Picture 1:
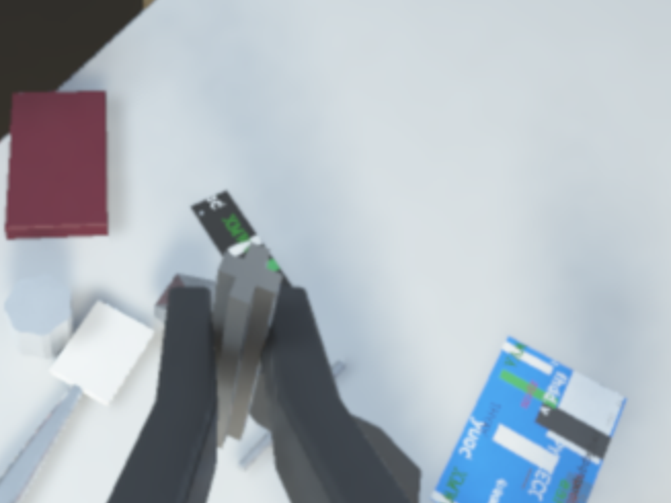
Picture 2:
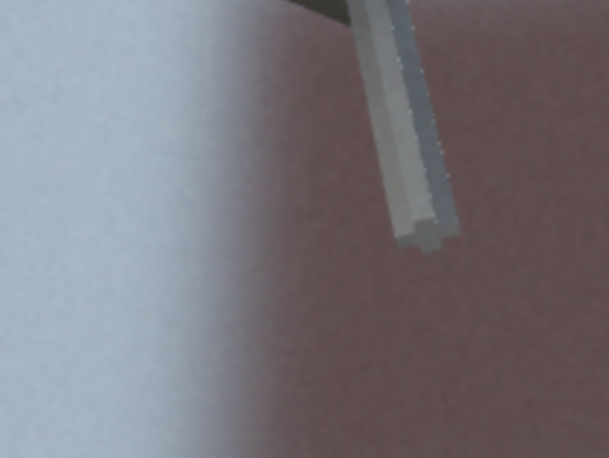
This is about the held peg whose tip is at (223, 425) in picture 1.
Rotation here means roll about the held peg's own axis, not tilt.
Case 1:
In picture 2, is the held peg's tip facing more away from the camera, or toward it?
toward

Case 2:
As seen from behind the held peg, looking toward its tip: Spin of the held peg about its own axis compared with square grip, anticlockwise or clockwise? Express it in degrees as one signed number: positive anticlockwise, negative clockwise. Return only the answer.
-23

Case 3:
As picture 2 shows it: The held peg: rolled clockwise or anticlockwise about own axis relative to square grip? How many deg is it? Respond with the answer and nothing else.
anticlockwise, 23 deg

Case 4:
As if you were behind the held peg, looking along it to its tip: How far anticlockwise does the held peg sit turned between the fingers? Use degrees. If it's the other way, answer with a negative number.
-23

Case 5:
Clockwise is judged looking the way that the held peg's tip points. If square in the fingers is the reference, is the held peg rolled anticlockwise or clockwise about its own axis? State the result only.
clockwise
